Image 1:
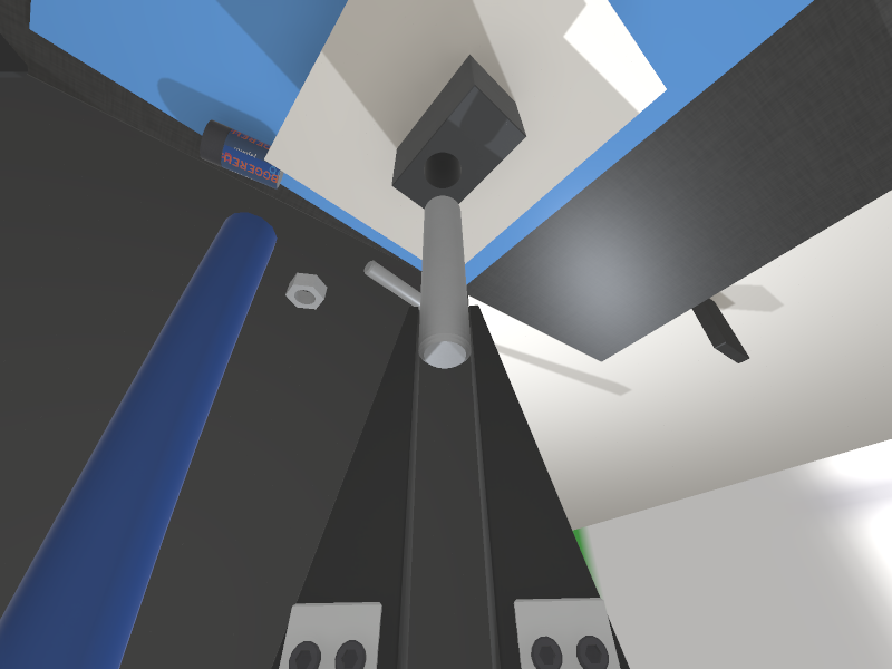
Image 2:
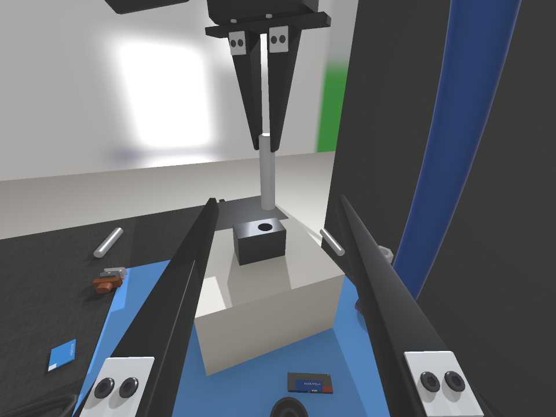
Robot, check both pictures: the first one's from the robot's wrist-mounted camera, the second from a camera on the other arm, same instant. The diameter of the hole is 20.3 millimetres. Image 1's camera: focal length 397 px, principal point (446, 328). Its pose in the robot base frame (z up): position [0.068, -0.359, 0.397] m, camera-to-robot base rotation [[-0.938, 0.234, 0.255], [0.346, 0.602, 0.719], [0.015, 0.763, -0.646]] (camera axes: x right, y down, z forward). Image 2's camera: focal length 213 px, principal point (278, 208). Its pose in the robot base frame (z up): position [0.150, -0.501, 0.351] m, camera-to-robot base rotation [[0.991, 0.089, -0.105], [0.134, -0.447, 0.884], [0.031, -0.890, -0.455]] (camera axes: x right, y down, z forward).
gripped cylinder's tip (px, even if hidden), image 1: (442, 210)
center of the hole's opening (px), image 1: (442, 170)
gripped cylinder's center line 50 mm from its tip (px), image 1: (443, 273)
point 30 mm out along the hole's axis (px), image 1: (443, 202)
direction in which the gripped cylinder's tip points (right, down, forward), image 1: [-0.02, -0.73, 0.69]
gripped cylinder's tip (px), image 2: (268, 207)
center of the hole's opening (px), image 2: (265, 227)
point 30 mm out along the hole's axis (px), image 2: (265, 207)
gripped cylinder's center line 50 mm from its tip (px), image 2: (267, 172)
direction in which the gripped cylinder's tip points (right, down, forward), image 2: [-0.01, 0.87, 0.50]
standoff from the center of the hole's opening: 26 mm
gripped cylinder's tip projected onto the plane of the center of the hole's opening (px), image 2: (268, 224)
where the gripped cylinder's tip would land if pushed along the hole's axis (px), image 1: (442, 183)

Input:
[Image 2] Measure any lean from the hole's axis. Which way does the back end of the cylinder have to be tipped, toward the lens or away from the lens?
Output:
Away from the lens

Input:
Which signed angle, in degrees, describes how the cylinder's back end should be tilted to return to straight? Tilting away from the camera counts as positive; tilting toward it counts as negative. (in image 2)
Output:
+3°

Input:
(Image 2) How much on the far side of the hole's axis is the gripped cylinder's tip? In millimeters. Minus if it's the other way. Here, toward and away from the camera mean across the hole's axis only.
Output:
+6

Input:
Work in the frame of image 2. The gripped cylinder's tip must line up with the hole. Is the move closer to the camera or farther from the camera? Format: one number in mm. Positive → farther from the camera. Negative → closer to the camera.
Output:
-6

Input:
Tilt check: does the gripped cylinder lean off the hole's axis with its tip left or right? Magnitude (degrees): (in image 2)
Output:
right, 2 degrees

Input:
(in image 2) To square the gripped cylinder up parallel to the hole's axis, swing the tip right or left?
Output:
left
